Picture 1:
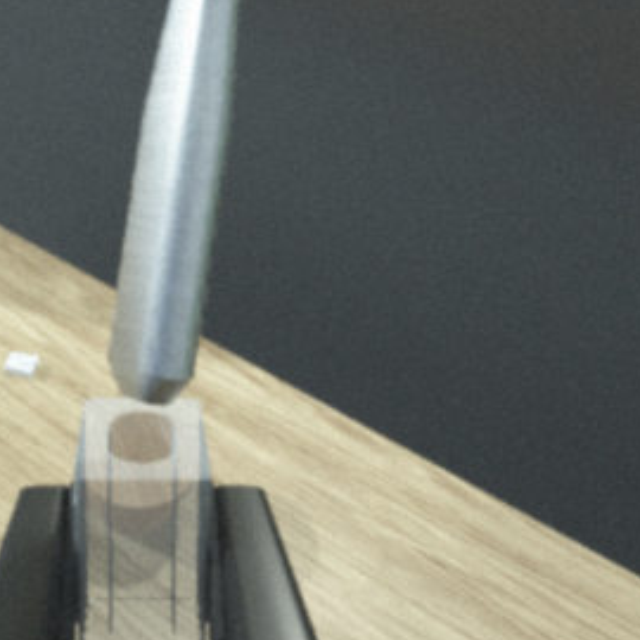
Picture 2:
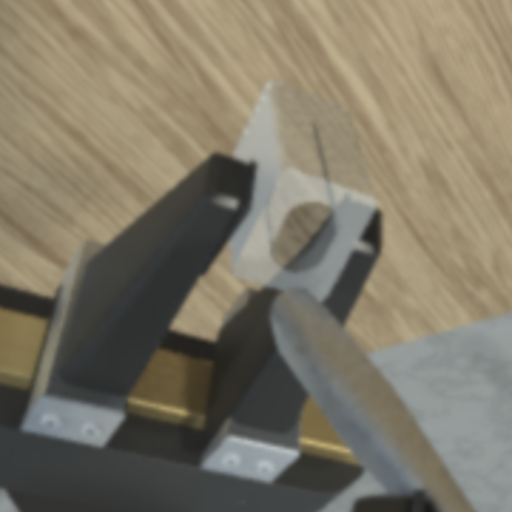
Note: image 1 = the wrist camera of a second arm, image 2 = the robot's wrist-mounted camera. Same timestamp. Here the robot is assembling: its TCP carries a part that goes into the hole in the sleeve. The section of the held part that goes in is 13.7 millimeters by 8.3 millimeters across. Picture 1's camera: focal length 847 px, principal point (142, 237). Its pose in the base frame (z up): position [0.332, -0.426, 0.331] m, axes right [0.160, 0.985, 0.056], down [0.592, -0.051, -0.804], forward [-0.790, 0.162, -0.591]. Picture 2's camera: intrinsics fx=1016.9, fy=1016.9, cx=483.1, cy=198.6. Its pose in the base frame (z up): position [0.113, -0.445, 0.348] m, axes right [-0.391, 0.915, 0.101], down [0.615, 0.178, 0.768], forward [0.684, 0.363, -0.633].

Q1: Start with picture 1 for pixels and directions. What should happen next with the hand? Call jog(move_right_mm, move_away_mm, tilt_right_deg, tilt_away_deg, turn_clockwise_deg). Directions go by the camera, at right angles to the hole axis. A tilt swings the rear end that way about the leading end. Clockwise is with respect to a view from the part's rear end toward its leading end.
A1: jog(-0.4, 9.4, -8, -15, 34)
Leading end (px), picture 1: (145, 397)
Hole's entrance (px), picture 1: (142, 435)
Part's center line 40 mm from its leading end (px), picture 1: (190, 93)
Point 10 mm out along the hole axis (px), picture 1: (142, 371)
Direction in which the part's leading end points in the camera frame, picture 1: [-0.15, 0.99, 0.01]
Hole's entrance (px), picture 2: (305, 237)
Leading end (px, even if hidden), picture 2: (289, 314)
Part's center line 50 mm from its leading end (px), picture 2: (411, 469)
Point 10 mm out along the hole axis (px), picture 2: (310, 268)
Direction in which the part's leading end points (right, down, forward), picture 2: [-0.48, -0.32, 0.82]
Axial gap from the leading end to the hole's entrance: 10.6 mm
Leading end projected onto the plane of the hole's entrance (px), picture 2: (285, 279)
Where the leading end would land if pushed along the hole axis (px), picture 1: (144, 470)
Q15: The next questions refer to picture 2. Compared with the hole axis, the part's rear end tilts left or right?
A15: Right
